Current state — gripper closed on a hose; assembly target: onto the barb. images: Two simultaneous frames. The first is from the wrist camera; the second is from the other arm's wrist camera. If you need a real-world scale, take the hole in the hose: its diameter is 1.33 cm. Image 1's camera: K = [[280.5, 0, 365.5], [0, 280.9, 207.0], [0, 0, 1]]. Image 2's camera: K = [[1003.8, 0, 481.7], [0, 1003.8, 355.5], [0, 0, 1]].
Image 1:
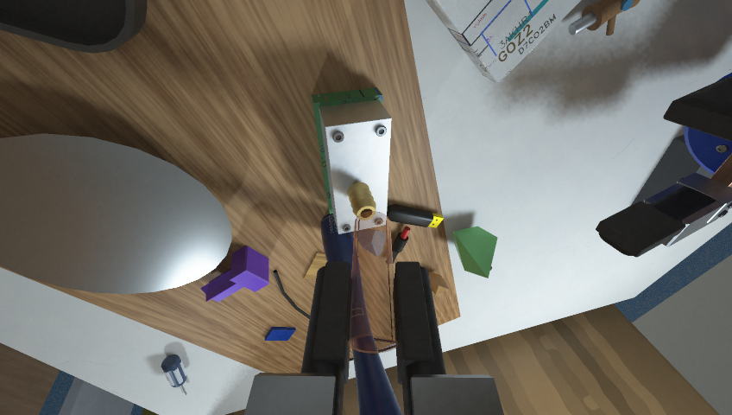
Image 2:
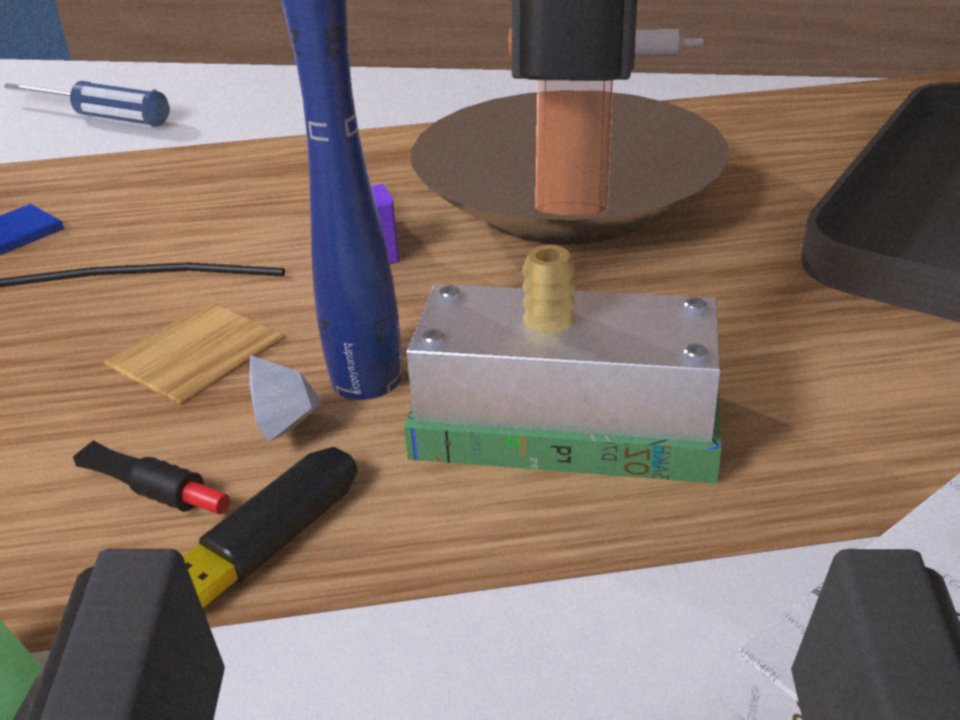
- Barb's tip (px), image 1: (366, 213)
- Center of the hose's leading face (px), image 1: (372, 223)
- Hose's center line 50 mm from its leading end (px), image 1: (372, 329)
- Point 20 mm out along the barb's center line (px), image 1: (377, 242)
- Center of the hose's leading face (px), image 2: (571, 208)
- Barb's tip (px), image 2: (548, 255)
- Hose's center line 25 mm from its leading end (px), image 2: (574, 98)
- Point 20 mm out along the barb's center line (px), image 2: (548, 178)
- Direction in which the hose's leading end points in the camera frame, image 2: [0.00, 0.94, 0.34]
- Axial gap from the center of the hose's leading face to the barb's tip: 12 mm
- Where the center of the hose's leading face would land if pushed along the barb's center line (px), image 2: (571, 255)
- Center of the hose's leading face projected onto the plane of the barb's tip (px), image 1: (365, 205)

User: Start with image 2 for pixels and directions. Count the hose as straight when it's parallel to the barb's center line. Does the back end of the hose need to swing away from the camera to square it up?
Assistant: No

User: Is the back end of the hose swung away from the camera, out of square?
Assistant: Yes

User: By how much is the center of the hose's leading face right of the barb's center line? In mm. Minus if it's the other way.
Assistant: +5

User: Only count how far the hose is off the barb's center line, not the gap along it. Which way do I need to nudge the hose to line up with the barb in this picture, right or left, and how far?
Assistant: Left, 5 mm
